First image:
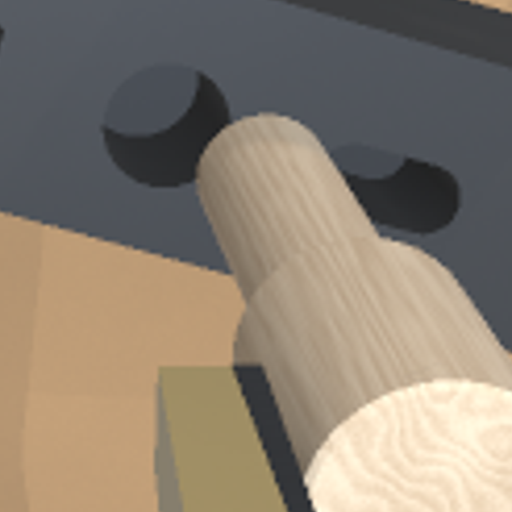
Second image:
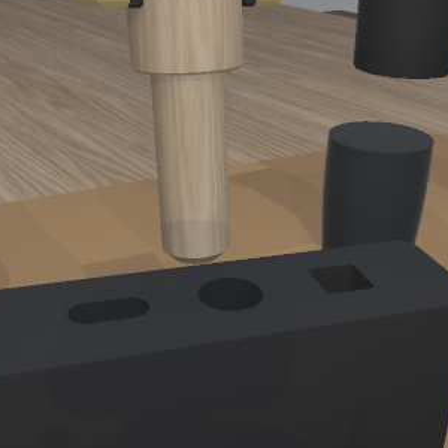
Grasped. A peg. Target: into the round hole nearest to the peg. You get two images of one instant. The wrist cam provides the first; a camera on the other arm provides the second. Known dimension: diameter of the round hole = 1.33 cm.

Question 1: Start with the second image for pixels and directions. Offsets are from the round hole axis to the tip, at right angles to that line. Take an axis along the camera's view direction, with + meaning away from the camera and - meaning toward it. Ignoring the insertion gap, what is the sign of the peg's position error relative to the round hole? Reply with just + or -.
-
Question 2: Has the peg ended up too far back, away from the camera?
No
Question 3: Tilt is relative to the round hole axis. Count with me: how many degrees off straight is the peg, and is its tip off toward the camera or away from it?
5 degrees, toward the camera.
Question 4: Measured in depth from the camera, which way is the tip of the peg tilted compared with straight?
Toward the camera
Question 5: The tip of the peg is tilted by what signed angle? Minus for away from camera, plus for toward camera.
+5°
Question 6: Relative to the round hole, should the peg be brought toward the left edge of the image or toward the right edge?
It should be brought toward the right edge.
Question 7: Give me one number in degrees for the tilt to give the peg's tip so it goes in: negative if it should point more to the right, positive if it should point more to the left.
+3°
